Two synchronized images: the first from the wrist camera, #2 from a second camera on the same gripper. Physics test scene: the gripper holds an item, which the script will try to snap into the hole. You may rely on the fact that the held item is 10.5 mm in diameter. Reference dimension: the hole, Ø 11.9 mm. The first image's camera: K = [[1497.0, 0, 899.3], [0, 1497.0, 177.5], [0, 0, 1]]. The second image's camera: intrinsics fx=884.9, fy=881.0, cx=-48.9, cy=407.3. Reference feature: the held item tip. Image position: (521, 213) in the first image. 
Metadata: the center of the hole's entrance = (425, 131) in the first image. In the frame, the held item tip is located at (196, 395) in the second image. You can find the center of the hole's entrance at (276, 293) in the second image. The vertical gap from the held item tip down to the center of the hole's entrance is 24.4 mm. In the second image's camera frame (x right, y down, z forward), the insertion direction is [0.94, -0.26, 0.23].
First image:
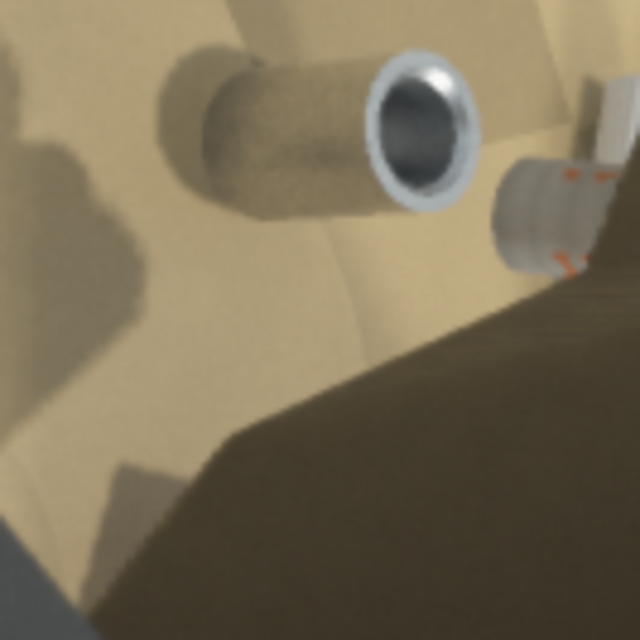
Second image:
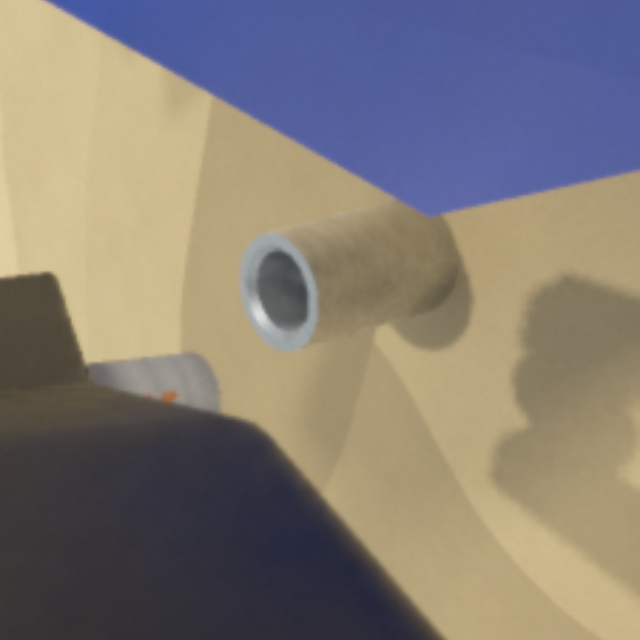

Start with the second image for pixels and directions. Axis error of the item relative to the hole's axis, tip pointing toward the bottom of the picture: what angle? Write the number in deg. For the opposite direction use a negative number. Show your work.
Tip at (196, 395)
10 mm back along its center line: (122, 404)
If it were straight, that would be at (122, 417)
The difference has a component of 12.6 px toward the top of the picture
At about 8.58 px/mm, that's 12.6 / 8.58 = 1.5 mm
Its back end leans asin(1.5 / 10) = 9° that way, so its tip points toward the bottom of the picture
Final answer: 9
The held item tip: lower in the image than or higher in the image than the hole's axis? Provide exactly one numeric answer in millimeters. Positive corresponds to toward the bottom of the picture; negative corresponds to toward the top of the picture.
10.0
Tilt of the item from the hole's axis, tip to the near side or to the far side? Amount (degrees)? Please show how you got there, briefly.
If it were straight, the item would be seen about 61° from end-on
It's seen about 57° from end-on
Its back end leans 61 - 57 = 4° to the near side, so its tip points to the far side
Final answer: 4° to the far side
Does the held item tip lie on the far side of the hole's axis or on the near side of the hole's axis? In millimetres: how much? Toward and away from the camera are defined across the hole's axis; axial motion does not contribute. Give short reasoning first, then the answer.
The second image: tip at (196, 395), hole at (276, 293)
The first image: tip at (521, 213), hole at (425, 131)
Let g be the gap along the axis, d the offset away from the second image's camera, and s the offset downward in the second image
s ≈ 10.0 mm
In the second image it looks 11.4 mm out along the axis: 0.82 g + 0.57 d - 0.03 s = 11.4
In the first image it looks 8.1 mm across the axis (down is positive): -0.88 d - 0.48 s = 8.1
Solving: g = 24.5 mm, d = -14.7 mm
Final answer: 14.7 mm to the near side
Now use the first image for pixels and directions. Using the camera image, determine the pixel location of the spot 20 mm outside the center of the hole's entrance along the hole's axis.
(579, 118)
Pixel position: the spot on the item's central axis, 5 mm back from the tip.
(569, 218)
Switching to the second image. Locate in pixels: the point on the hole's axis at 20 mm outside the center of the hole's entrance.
(151, 327)
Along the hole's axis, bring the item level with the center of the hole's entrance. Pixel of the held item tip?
(366, 345)
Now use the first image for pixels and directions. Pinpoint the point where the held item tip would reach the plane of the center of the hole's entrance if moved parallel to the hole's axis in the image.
(320, 224)
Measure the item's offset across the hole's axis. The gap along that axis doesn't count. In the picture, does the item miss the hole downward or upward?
It misses downward in the picture.
